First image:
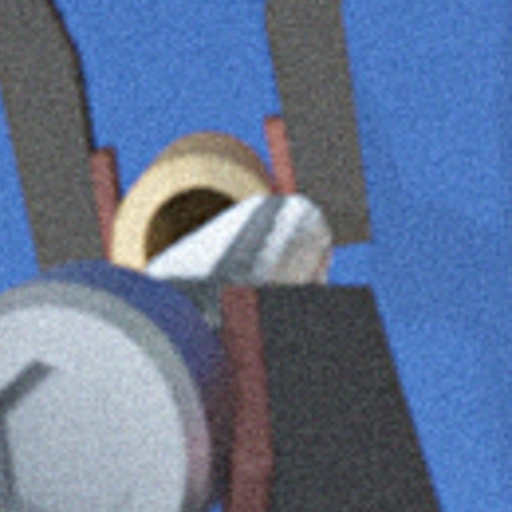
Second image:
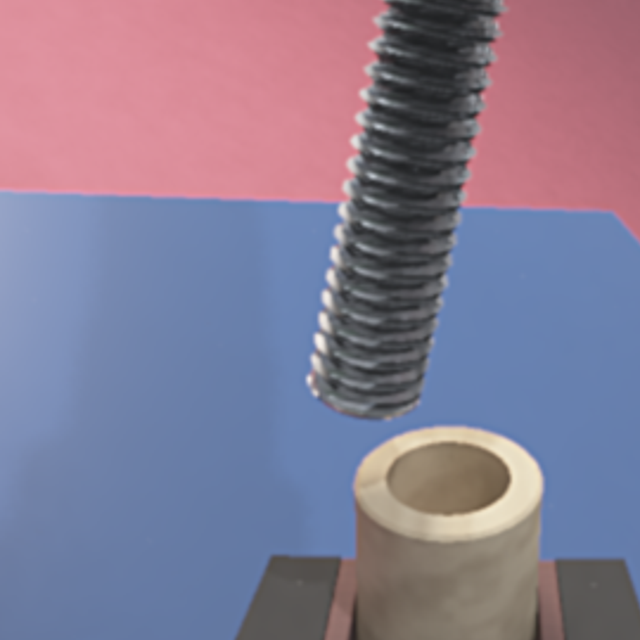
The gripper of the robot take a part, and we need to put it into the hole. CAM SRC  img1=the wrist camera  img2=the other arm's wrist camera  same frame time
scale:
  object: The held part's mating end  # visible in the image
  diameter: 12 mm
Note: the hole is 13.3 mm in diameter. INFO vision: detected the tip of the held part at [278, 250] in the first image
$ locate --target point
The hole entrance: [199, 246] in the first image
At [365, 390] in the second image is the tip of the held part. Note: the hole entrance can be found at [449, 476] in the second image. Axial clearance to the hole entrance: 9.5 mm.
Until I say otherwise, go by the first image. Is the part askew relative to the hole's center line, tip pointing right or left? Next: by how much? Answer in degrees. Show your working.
Tip at [278, 250]
50 mm back along its center line: [170, 348]
If it were straight, that would be at [293, 336]
The difference has a component of 123.1 px left
At about 13.08 px/mm, that's 123.1 / 13.08 = 9.4 mm
Its back end leans asin(9.4 / 50) = 11° that way, so its tip points right
Answer: Right, 11°
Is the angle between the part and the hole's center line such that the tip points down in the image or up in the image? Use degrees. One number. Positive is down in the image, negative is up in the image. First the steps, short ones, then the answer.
Tip at [278, 250]
50 mm back along its center line: [170, 348]
If it were straight, that would be at [293, 336]
The difference has a component of 14.5 px down in the image
At about 14.14 px/mm, that's 14.5 / 14.14 = 1.0 mm
Its back end leans asin(1.0 / 50) = 1° that way, so its tip points up in the image
Answer: -1
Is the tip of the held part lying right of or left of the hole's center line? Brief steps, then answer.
Tip at [278, 250], hole at [199, 246]
Gap along the axis ≈ 9.5 mm
Pushed straight in, it lands at [277, 239]
Its miss has a component of 77.5 px right
Scale that way ≈ 8.81 px/mm
Offset = 77.5 / 8.81 = 8.8 mm
Answer: Right
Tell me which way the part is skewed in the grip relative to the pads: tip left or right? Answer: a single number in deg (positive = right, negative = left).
15
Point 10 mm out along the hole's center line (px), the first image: [196, 258]
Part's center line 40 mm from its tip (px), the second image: [442, 9]
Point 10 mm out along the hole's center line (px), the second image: [450, 391]
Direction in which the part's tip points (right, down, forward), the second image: [-0.22, 0.94, 0.28]
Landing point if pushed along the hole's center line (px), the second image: [366, 470]
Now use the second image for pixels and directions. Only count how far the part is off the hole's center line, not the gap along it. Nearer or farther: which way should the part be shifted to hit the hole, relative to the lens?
Nearer
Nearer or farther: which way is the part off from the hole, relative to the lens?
Farther
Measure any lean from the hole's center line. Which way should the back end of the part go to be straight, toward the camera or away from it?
Away from the camera, by 2°.
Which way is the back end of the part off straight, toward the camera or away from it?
Toward the camera, by 2°.
